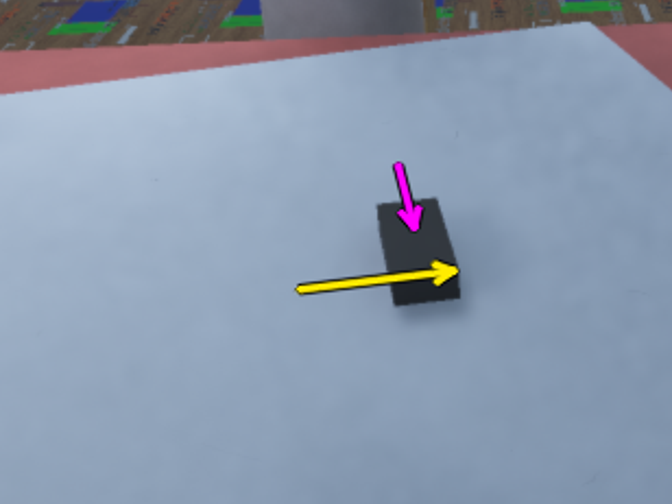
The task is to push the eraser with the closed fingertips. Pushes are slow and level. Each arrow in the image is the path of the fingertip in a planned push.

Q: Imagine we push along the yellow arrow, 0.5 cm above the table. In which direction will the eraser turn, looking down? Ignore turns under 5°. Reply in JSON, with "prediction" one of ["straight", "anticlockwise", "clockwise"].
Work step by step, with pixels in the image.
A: The push goes from (299, 289) to (453, 270).
In the image, it goes mostly right.
The center of mass is at (416, 249).
The push's line passes below the center of mass.
Pushing right, below the center of mass, turns it counterclockwise.
Answer: {"prediction": "anticlockwise"}
